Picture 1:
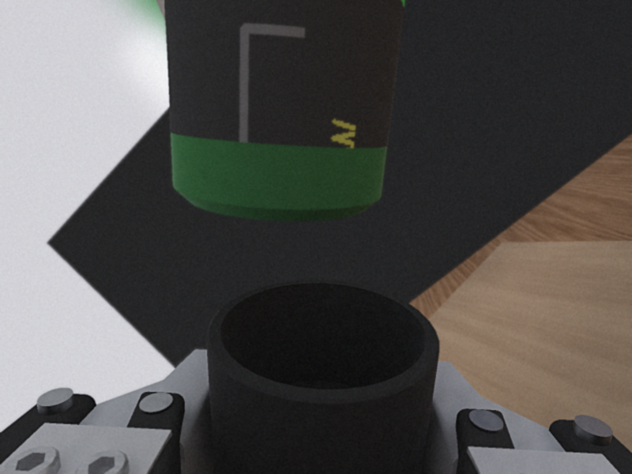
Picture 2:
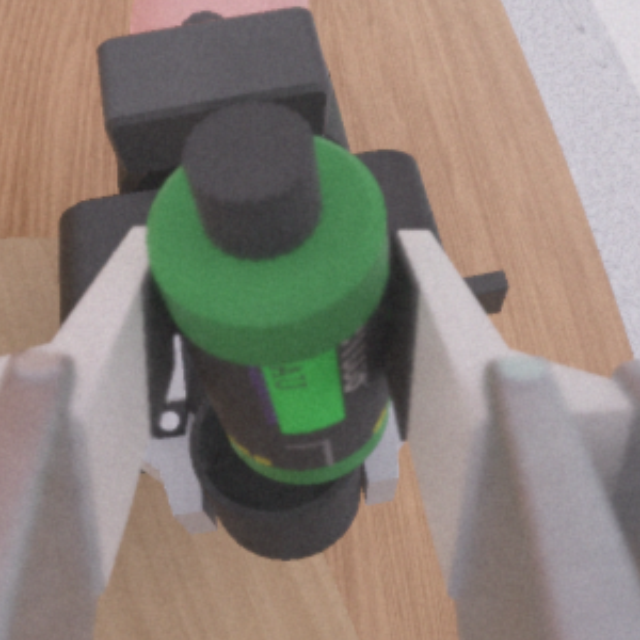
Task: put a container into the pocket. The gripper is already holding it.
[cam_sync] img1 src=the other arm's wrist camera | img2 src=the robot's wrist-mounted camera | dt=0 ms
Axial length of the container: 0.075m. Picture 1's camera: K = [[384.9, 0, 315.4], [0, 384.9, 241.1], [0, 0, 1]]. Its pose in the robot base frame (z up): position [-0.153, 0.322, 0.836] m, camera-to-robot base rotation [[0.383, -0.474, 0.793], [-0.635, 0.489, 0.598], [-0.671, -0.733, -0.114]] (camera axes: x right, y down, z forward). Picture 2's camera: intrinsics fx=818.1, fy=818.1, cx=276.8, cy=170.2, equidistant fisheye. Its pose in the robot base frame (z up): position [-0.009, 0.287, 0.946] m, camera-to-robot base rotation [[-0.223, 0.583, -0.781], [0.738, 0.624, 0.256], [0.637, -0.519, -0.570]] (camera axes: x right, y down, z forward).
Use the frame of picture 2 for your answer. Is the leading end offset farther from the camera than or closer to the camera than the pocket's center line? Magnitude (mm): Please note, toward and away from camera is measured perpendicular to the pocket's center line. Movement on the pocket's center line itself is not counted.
Closer, 3.6 mm

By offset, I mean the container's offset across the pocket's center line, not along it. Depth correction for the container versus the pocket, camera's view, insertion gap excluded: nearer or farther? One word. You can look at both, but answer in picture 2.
farther

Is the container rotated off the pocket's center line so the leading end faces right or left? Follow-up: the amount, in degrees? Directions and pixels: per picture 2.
Right, 2.0°
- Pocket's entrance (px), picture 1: [322, 323]
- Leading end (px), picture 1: [279, 198]
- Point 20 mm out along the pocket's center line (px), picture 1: [327, 206]
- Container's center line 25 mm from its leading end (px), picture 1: [286, 24]
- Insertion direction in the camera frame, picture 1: [-0.03, 0.95, 0.30]
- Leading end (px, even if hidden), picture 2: [307, 409]
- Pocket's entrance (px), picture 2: [274, 439]
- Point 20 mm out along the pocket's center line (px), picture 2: [264, 401]
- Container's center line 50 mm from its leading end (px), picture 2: [274, 268]
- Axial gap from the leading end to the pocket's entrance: 20.2 mm
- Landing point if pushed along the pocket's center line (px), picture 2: [312, 447]
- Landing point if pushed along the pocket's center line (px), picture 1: [279, 311]
